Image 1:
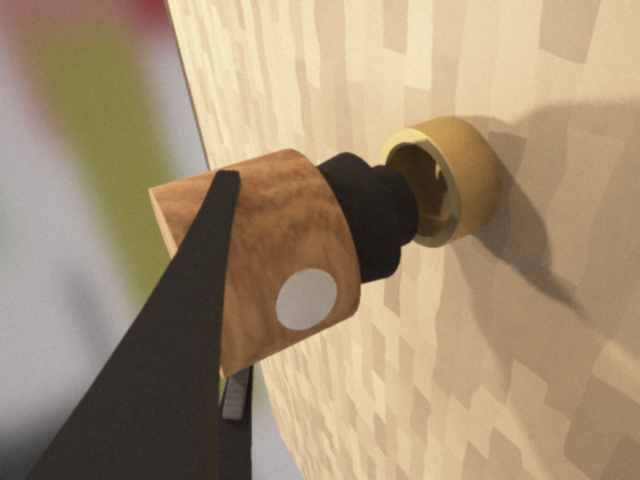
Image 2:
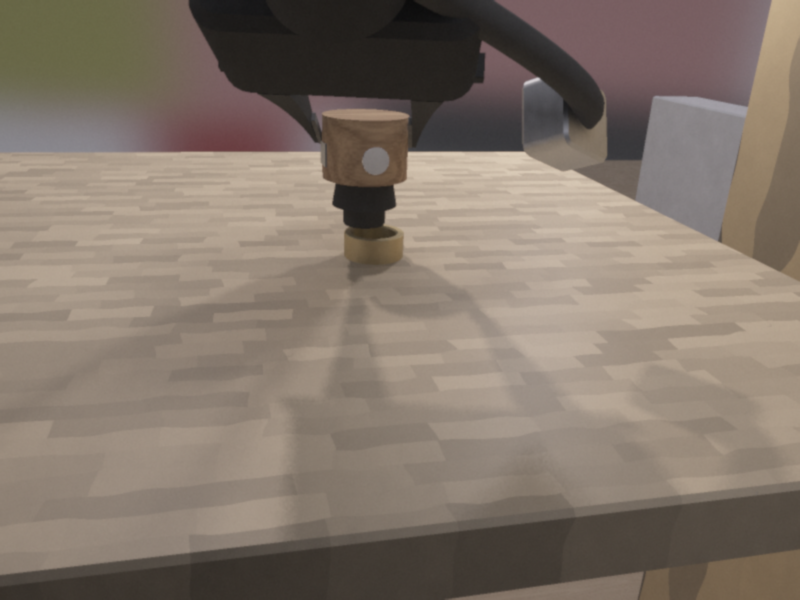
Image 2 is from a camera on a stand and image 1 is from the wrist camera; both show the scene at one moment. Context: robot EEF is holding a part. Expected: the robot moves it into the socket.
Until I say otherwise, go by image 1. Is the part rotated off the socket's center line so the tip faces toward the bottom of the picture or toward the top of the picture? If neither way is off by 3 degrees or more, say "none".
none

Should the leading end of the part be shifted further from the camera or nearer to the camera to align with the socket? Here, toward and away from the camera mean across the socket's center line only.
Nearer

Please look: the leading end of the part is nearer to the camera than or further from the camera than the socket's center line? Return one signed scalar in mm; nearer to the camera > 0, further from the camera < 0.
-7.2

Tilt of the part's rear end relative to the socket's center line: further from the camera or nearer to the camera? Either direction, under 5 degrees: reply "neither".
neither
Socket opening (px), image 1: (414, 190)
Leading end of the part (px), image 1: (392, 204)
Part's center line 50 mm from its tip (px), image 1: (238, 264)
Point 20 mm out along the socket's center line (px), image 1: (357, 212)
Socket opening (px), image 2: (374, 231)
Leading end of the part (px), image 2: (363, 223)
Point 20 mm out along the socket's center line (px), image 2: (374, 199)
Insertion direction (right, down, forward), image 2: [-0.04, 0.92, 0.38]
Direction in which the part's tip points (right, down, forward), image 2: [-0.04, 0.93, 0.38]
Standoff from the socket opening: 3.9 mm
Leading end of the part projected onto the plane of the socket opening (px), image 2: (363, 229)
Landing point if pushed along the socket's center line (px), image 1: (402, 200)
